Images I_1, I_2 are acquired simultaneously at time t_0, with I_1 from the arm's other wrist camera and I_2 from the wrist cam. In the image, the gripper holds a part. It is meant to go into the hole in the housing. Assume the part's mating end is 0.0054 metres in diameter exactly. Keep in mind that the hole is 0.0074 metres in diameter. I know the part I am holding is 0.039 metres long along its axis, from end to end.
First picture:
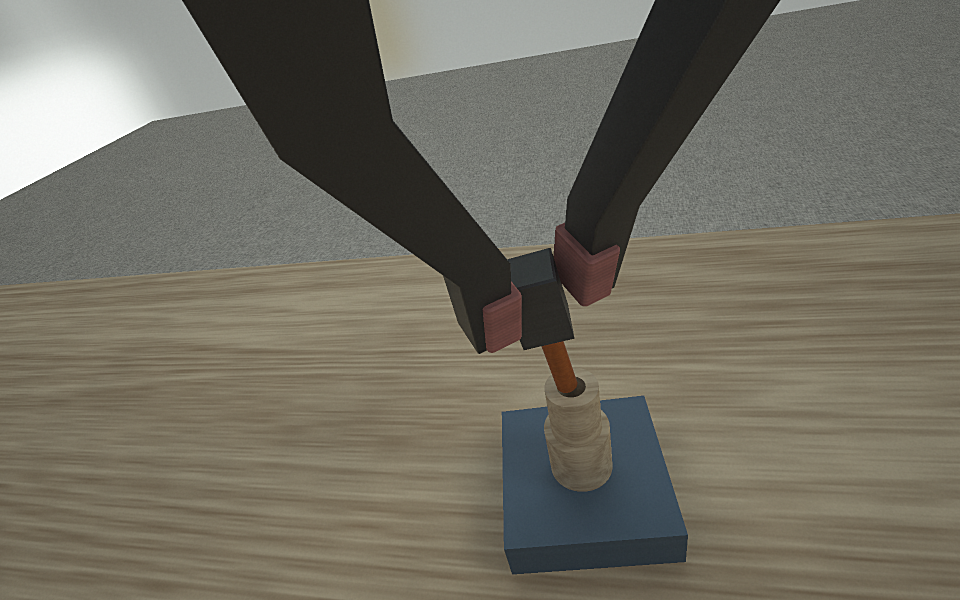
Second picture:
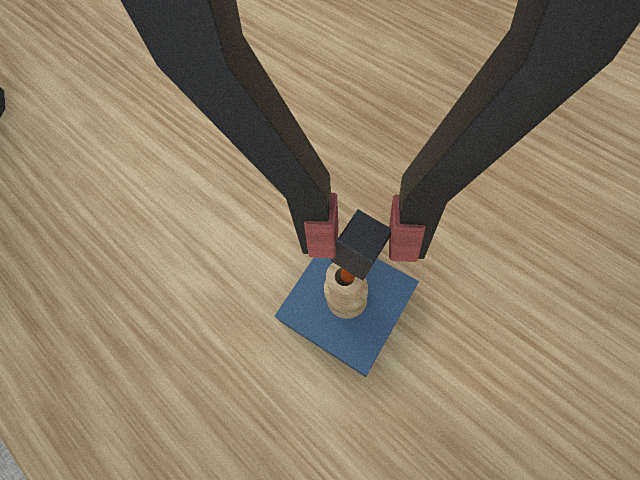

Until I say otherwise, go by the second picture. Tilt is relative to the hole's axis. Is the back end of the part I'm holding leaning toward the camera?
Yes.
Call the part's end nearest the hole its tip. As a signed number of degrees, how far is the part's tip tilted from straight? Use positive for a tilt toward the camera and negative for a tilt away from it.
-2°
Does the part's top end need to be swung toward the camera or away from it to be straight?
The top end needs to be swung away from the camera.
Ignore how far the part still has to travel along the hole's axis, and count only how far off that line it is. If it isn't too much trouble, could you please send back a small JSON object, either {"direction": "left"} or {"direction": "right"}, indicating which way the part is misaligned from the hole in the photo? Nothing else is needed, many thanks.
{"direction": "right"}
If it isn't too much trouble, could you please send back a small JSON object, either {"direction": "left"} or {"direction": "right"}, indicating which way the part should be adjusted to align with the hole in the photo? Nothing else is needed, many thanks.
{"direction": "left"}
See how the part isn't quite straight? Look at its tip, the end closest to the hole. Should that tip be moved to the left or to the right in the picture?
Right
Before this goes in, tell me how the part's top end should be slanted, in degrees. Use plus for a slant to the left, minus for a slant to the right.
+8°
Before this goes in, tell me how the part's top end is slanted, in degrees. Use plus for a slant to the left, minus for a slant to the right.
-8°
